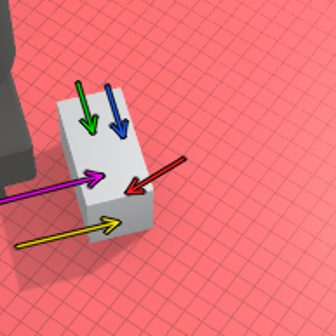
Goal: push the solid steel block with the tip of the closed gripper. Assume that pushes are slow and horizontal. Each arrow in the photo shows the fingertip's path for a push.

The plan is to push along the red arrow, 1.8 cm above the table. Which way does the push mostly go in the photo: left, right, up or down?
left

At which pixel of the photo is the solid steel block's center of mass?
(105, 165)

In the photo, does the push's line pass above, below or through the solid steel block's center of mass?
Below it

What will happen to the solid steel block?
It slides, and turns clockwise by about 20° (seen from above).
